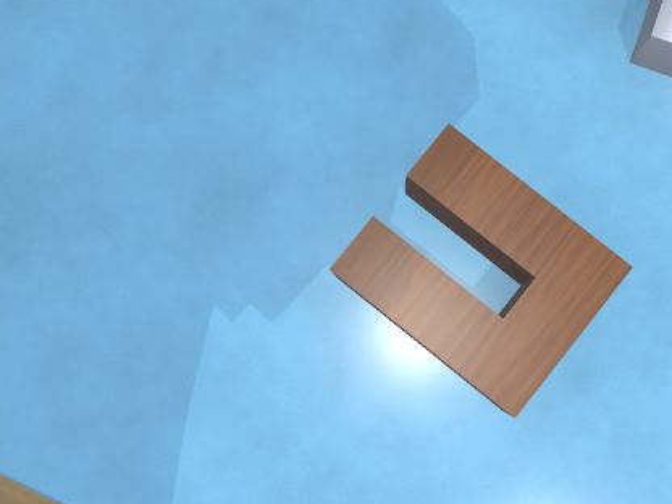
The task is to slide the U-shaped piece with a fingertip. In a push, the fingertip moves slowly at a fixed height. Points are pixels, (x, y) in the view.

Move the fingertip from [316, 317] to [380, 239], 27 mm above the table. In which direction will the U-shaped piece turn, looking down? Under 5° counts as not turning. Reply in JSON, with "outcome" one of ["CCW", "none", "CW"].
{"outcome": "CW"}

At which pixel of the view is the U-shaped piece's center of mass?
[482, 277]

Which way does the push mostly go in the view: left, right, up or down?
up
